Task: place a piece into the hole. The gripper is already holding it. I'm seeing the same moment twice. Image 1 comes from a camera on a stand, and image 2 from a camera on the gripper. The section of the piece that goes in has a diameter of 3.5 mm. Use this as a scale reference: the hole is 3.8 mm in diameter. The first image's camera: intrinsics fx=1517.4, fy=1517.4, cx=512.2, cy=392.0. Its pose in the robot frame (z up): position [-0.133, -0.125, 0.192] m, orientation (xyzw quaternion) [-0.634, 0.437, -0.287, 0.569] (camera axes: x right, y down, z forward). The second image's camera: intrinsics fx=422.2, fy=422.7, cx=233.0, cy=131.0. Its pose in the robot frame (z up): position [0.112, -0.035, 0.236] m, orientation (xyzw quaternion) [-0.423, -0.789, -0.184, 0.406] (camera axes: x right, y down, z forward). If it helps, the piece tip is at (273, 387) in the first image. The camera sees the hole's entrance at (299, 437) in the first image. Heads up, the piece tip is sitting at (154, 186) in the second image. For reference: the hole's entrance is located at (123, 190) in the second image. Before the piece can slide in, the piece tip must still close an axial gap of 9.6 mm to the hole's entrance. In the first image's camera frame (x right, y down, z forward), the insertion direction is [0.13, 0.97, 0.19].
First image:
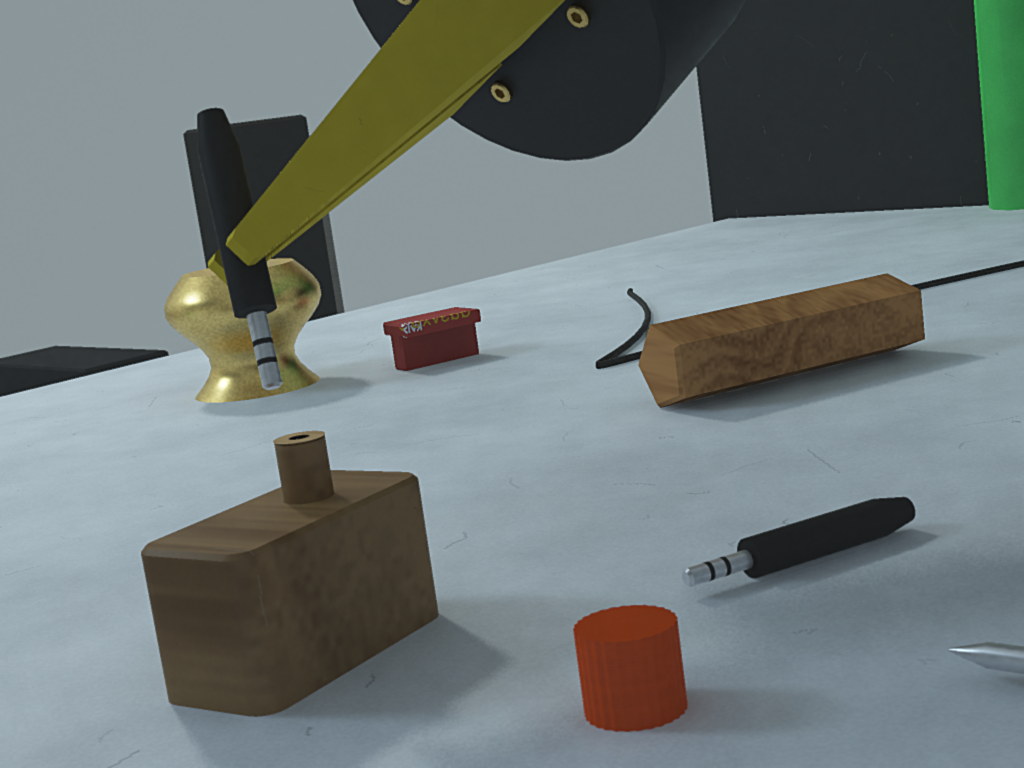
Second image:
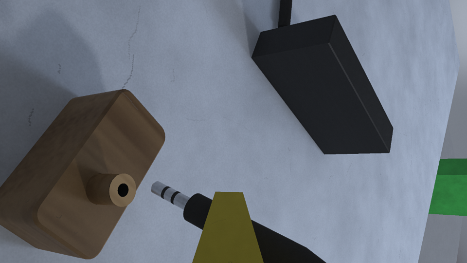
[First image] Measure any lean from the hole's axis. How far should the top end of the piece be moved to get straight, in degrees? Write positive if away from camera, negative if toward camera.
-21°
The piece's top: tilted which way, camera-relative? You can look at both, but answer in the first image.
Away from the camera.
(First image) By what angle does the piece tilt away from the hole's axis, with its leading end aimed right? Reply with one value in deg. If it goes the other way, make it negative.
3
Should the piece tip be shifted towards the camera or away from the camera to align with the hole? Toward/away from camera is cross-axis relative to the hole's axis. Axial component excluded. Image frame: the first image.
away
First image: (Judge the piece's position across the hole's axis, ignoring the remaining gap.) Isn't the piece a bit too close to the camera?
Yes
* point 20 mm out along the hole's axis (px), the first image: (280, 325)
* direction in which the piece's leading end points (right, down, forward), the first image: [0.24, 0.96, -0.17]
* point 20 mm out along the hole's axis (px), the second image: (174, 192)
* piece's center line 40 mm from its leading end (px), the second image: (281, 254)
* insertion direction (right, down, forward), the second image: [-0.80, 0.05, 0.60]
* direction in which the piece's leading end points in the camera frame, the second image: [-0.80, -0.31, 0.51]
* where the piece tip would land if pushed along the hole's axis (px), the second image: (131, 185)
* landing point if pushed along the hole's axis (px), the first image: (282, 441)
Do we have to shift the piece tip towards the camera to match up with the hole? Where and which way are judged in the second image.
yes
